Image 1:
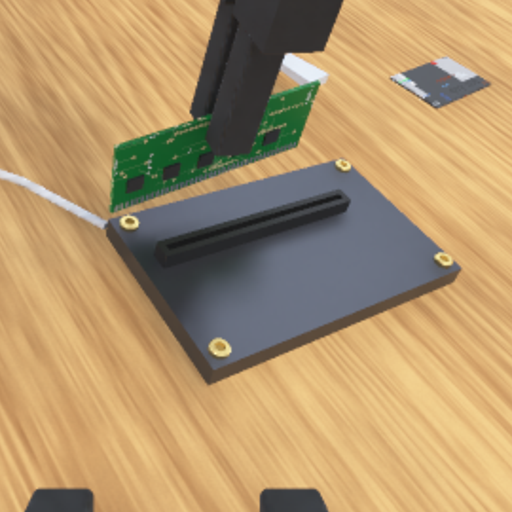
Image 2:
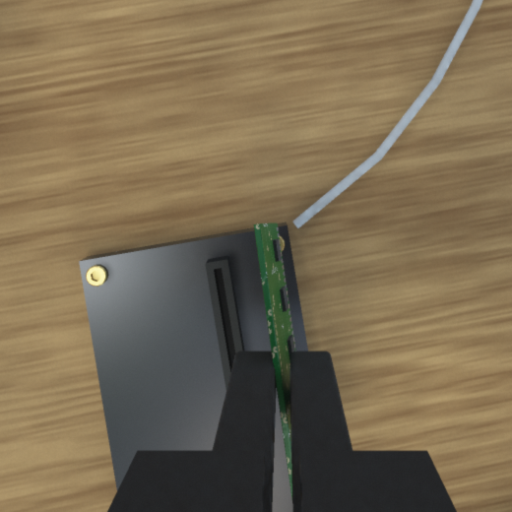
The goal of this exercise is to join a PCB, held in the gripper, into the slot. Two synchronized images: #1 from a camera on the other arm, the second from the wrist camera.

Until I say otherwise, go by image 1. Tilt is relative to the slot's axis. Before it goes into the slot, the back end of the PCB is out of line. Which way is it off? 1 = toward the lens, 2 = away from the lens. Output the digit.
1
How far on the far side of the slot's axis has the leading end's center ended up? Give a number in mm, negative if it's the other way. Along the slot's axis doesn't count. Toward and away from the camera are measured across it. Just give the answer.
5.1
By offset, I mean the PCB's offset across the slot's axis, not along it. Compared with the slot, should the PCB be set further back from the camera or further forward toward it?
Further forward
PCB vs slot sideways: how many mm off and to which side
23.1 mm, left
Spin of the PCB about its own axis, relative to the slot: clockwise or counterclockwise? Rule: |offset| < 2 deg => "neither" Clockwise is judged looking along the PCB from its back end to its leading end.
neither
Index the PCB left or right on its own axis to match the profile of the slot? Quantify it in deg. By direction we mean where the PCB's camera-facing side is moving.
1 deg right
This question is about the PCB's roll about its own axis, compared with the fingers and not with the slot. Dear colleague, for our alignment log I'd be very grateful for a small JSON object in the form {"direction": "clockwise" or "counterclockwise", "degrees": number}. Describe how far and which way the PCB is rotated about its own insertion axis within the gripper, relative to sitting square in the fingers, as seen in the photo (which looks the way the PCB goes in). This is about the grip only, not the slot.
{"direction": "counterclockwise", "degrees": 9}
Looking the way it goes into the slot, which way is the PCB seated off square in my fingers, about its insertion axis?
Counterclockwise
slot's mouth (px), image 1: [260, 219]
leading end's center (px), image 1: [208, 177]
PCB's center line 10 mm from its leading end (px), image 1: [212, 159]
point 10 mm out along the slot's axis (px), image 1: [267, 199]
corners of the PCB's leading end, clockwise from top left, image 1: [113, 209], [290, 145], [293, 148], [115, 212]
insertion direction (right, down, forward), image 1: [-0.18, 0.75, 0.63]
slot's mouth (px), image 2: [237, 391]
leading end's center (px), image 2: [293, 351]
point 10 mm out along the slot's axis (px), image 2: [236, 407]
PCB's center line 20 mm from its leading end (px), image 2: [286, 371]
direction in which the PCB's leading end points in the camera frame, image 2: [0.12, 0.14, 0.98]
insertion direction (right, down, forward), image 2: [-0.04, 0.01, 1.00]
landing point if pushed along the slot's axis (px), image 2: [292, 342]
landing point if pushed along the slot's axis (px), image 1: [203, 193]
